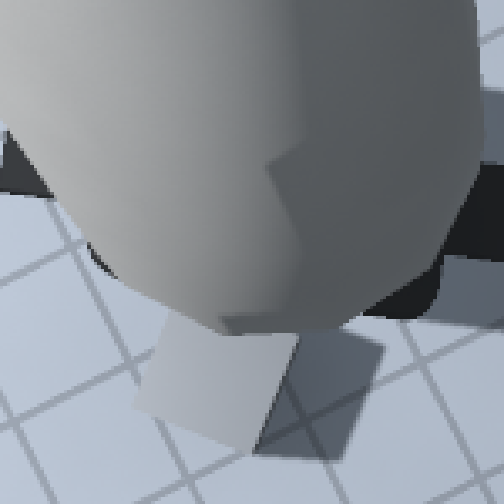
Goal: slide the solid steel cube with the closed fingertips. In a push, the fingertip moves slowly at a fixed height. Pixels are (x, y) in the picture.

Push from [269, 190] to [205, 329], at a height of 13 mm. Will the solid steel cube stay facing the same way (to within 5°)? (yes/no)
no

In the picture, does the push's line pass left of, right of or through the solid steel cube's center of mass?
Left of it

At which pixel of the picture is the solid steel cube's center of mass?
[218, 373]

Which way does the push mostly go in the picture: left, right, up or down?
down
